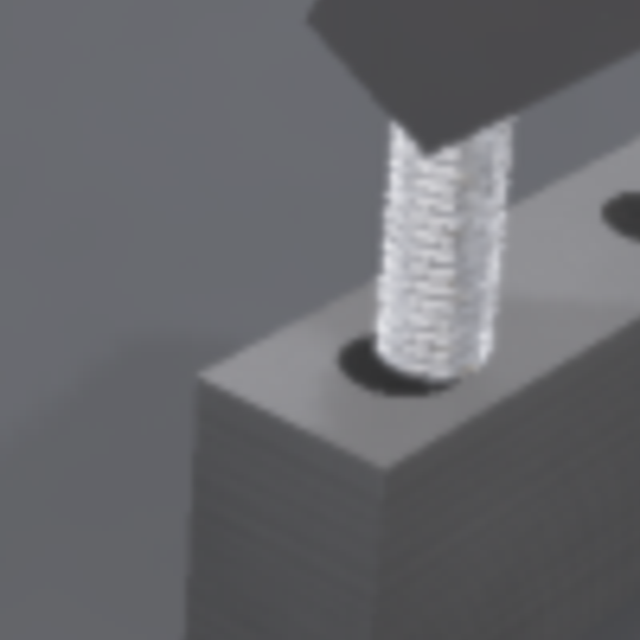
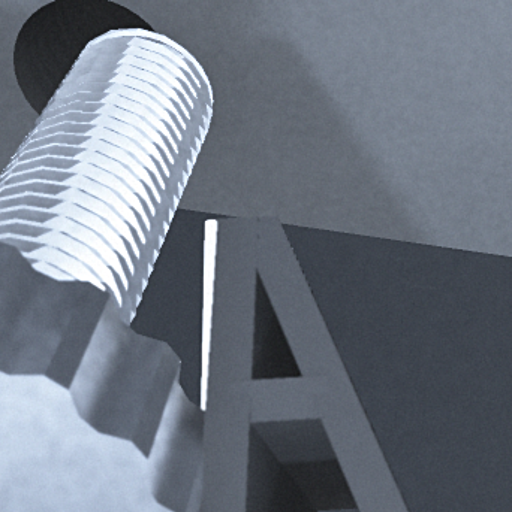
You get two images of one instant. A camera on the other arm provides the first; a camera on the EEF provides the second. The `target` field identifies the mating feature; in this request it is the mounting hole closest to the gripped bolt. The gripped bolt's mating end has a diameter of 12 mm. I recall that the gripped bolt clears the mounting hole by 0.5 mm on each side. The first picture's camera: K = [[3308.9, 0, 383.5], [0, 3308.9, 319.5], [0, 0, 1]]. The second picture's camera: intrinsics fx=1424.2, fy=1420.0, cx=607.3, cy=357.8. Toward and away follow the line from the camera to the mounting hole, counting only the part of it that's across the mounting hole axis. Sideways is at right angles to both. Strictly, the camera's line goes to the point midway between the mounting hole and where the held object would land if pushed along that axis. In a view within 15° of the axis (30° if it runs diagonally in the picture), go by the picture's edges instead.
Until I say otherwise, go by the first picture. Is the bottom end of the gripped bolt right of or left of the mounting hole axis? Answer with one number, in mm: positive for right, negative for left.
+3.3

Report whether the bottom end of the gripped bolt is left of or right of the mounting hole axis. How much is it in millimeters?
right, 3.3 mm

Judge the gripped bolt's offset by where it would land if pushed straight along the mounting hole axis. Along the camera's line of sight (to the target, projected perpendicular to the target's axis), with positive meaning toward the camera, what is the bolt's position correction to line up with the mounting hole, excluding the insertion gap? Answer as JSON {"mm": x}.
{"mm": 2.6}
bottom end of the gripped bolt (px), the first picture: [432, 353]
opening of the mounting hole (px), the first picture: [399, 364]
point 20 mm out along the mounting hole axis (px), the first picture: [414, 192]
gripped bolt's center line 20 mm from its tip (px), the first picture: [448, 182]
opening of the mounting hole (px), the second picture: [95, 72]
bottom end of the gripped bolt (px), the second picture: [144, 93]
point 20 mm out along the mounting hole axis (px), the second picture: [30, 176]
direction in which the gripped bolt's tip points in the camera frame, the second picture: [-0.07, -0.54, 0.84]
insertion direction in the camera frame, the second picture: [-0.07, -0.54, 0.84]
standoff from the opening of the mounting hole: 0.2 mm
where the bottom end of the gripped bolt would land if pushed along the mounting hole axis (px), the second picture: [144, 92]
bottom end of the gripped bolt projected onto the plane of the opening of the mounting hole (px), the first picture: [432, 354]
